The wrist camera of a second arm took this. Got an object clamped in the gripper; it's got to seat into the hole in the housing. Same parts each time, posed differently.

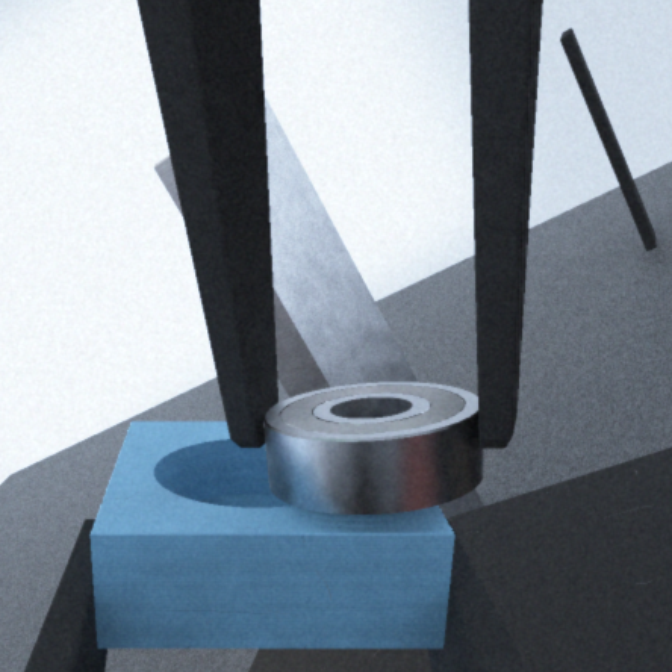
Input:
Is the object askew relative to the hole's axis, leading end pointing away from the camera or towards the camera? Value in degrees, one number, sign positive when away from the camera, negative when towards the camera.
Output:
-1
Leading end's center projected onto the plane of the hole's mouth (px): (373, 487)
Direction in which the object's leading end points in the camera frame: [0.10, 0.93, 0.35]

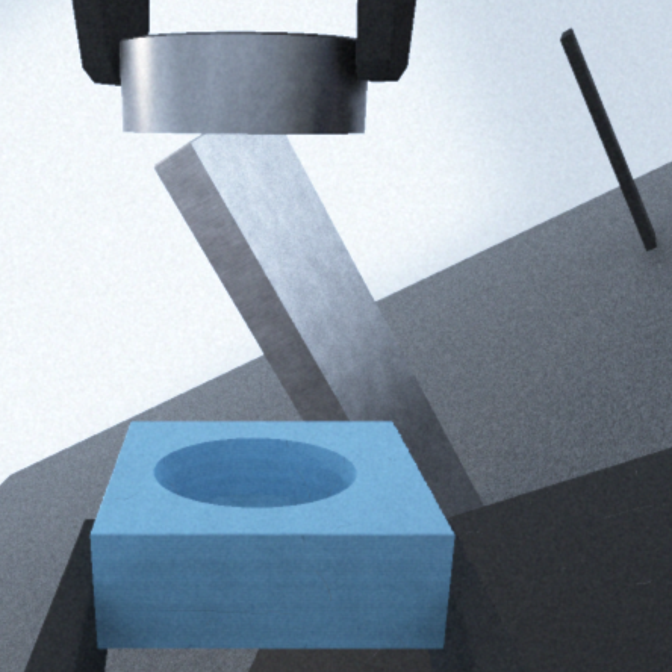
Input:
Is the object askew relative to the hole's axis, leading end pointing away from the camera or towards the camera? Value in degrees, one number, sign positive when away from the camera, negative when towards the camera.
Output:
1
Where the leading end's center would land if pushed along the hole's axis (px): (242, 483)
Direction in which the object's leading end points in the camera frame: [-0.01, 0.92, 0.39]

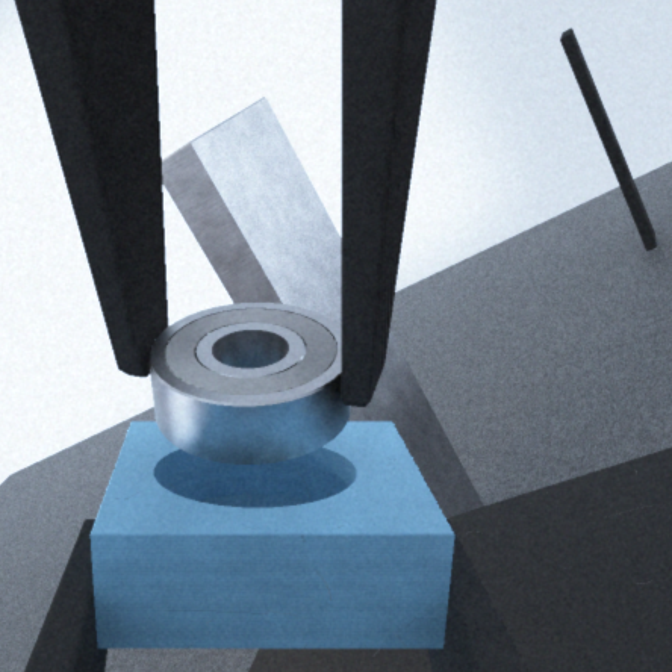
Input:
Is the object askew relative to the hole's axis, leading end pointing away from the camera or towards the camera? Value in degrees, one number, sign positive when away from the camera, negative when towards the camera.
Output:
17
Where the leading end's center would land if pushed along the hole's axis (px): (252, 456)
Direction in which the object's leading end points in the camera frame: [0.04, 0.77, 0.63]
